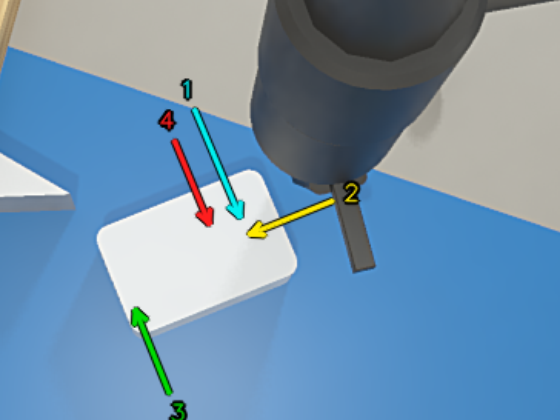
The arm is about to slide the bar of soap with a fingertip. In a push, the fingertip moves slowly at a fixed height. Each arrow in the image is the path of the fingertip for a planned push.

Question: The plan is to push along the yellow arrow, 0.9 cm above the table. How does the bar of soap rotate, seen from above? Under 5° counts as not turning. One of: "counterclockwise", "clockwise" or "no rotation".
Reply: no rotation

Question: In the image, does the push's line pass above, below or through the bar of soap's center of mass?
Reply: Through it

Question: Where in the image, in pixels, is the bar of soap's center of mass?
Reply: [196, 255]

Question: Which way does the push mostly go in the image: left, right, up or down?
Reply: left

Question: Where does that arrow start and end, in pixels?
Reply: From [332, 201] to [250, 233]
